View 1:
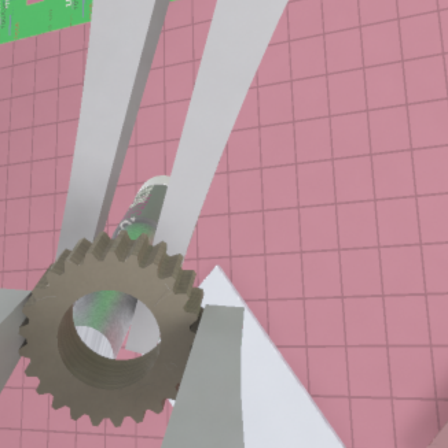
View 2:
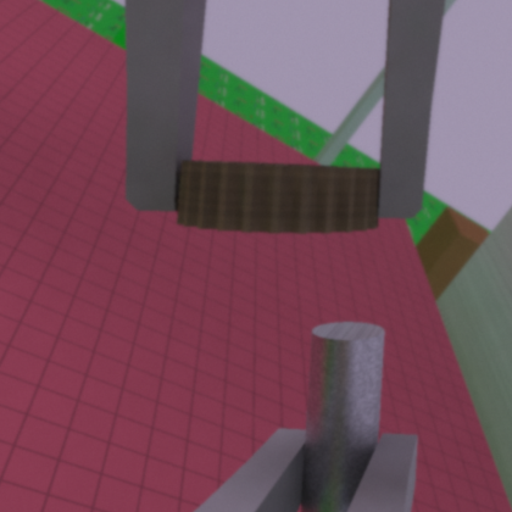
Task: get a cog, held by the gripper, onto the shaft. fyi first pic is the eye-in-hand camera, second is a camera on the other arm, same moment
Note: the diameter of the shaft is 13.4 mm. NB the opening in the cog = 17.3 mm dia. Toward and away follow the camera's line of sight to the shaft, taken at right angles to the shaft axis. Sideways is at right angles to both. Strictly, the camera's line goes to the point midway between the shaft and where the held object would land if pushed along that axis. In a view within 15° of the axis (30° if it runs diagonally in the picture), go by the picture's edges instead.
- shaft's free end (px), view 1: (80, 357)
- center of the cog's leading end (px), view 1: (121, 313)
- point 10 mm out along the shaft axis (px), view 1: (67, 383)
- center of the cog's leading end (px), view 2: (281, 224)
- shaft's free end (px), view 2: (348, 330)
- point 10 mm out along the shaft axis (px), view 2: (351, 276)
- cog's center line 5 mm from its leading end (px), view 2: (283, 192)
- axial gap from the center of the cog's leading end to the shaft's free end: 21.9 mm
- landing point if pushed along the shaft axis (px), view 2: (272, 362)
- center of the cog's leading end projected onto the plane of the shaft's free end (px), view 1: (144, 265)

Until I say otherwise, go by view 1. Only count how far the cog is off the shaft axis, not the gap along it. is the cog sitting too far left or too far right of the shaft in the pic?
too far right

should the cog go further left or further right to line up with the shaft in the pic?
further left

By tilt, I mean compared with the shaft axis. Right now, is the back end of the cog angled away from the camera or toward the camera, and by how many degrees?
Away from the camera, 2 degrees

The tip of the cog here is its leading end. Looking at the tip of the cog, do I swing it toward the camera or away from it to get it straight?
Away

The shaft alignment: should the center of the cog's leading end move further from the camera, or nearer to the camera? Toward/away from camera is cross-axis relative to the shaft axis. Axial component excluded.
further
